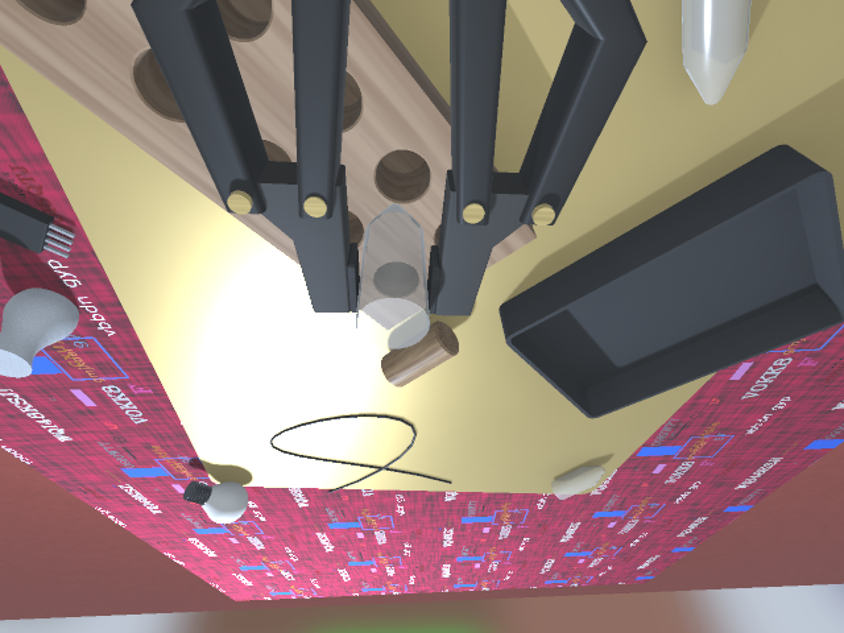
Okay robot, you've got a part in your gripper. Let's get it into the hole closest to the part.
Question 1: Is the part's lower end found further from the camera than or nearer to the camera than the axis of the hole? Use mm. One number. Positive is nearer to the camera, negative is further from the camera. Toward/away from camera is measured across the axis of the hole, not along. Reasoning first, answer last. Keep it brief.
Tip at [395, 209], hole at [403, 177]
Gap along the axis ≈ 21.9 mm
Pushed straight in, it lands at [395, 179]
Its miss has a component of 2.1 px further from the camera
Scale that way ≈ 2.45 px/mm
Offset = 2.1 / 2.45 = 0.9 mm
So: -0.9

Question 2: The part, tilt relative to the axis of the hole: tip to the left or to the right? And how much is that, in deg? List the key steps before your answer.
Tip at [395, 209]
50 mm back along its center line: [393, 311]
If it were straight, that would be at [392, 311]
The difference has a component of 0.6 px to the right
At about 3.82 px/mm, that's 0.6 / 3.82 = 0.2 mm
Its tail end leans asin(0.2 / 50) = 0° that way
So: 0°
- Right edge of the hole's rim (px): [430, 178]
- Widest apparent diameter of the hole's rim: 55 px
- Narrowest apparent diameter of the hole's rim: 51 px
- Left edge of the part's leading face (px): [388, 209]
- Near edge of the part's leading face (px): [395, 203]
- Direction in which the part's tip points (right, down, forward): [-0.04, -0.71, 0.70]
